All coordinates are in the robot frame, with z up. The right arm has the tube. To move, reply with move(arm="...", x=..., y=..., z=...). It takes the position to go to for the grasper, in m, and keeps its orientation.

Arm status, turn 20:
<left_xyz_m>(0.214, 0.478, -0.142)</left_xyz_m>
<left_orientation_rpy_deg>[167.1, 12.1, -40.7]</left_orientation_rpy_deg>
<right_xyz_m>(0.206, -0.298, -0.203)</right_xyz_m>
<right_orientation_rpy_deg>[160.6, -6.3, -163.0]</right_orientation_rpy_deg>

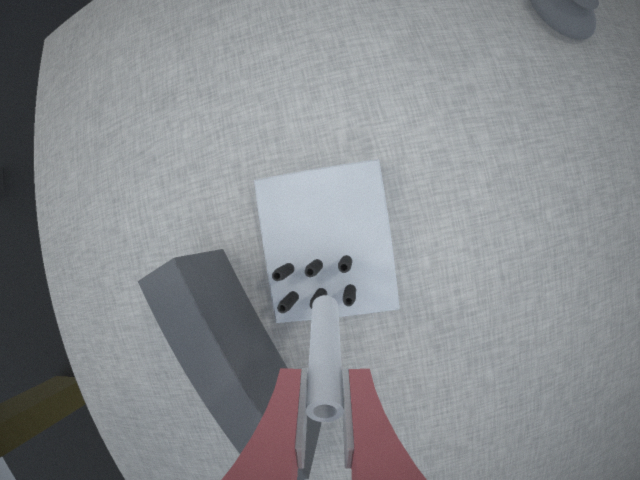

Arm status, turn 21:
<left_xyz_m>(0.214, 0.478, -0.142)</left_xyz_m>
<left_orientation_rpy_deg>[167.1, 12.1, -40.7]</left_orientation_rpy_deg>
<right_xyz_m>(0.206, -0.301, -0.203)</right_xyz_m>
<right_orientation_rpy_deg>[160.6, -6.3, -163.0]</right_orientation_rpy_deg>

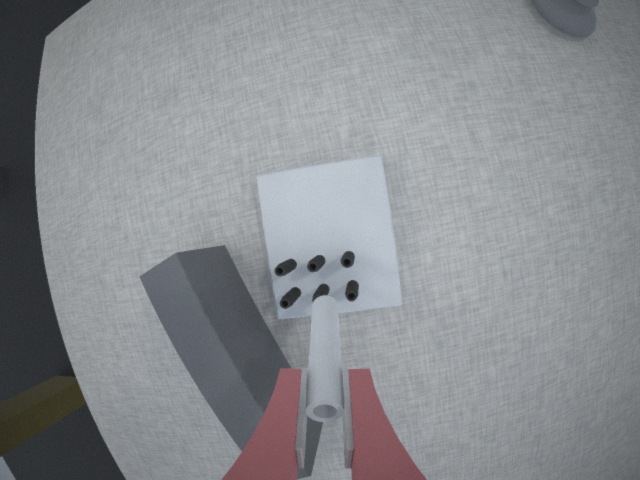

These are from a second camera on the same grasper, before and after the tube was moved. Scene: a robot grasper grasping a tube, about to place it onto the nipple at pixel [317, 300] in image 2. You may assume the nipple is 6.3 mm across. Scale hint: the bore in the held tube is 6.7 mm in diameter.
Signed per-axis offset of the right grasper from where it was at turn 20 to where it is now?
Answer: (0.000, -0.003, 0.000)

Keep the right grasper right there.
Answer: move(arm="right", x=0.206, y=-0.301, z=-0.203)
